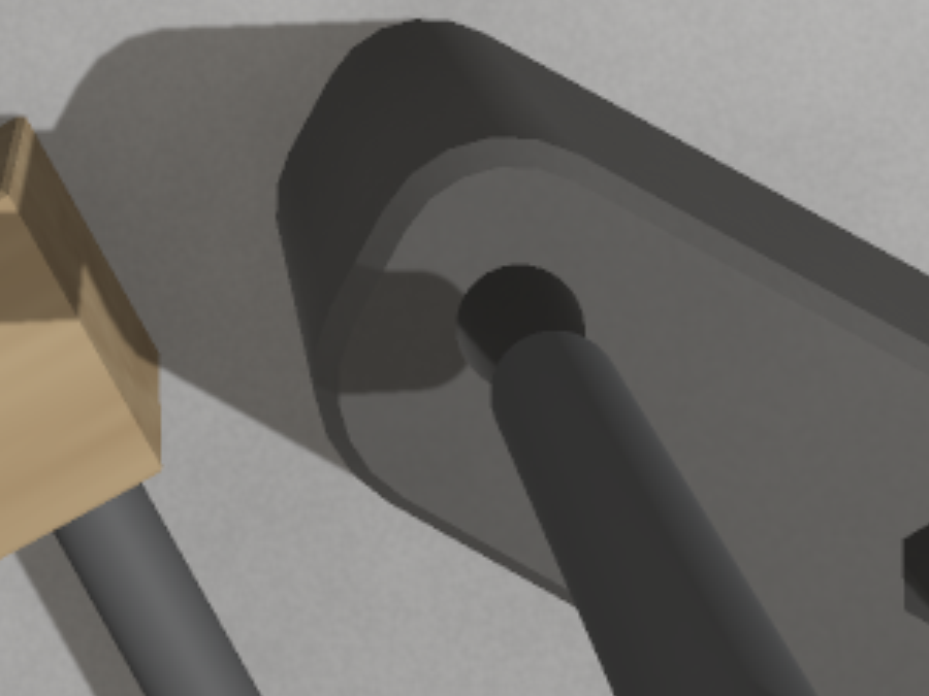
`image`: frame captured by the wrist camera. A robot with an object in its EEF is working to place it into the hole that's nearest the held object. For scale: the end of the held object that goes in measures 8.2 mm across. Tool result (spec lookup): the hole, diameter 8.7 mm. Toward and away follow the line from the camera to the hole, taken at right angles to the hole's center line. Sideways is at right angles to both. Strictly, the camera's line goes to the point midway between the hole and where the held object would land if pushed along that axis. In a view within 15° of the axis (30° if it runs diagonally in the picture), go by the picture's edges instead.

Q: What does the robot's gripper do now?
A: It's lined up and straight, so guide it straight in.

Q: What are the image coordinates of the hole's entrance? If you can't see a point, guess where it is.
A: (520, 328)

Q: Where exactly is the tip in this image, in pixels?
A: (551, 387)

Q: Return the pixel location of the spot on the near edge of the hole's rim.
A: (490, 271)

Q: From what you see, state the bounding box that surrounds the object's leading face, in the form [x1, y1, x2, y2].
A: [503, 339, 600, 435]

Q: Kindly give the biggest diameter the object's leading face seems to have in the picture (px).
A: 99

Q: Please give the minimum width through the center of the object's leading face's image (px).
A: 95

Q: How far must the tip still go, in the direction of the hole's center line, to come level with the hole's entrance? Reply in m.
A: 0.0079 m

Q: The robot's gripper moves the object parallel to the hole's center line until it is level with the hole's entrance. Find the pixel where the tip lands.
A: (519, 325)

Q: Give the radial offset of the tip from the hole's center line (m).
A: 0.0002
